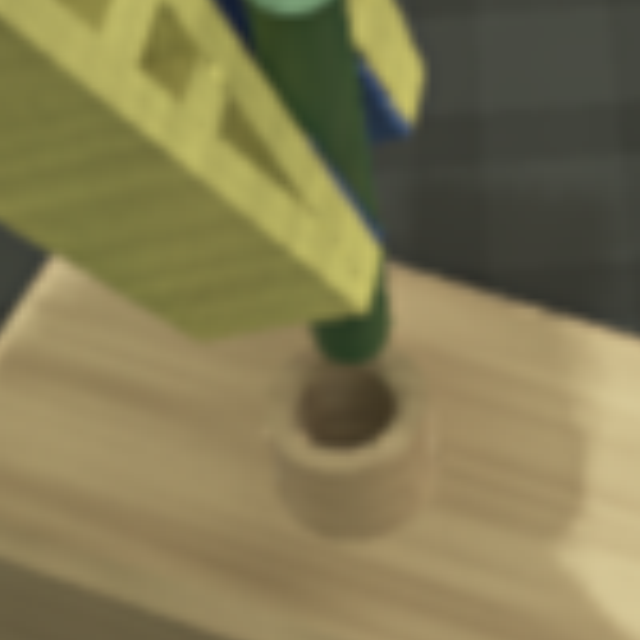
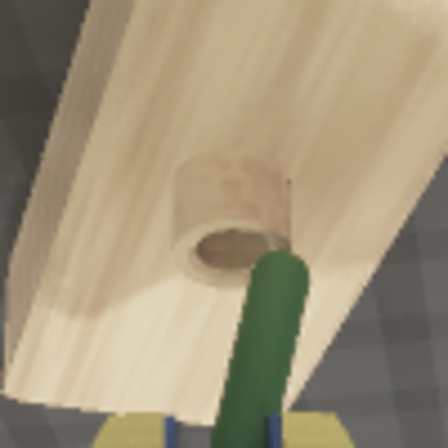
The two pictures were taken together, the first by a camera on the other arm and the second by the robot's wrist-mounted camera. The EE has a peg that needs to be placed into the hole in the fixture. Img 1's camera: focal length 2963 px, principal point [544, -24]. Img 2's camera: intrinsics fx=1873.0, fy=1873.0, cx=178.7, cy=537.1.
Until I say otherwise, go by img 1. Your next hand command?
Swing the peg's back end 13° farther from the camera, pivoting on its tip. Shift the peg 1.1 mm left and 4.8 mm closer to the camera. Then push it straight in.
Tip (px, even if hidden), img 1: [353, 341]
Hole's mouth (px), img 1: [345, 403]
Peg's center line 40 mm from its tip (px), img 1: [303, 40]
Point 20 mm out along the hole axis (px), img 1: [313, 207]
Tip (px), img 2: [286, 255]
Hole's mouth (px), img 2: [232, 255]
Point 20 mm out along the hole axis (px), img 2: [235, 446]
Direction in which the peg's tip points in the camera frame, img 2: [0.22, -0.90, 0.37]
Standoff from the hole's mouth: 0.3 mm
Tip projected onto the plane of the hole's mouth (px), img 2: [286, 252]
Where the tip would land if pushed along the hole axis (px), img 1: [353, 344]
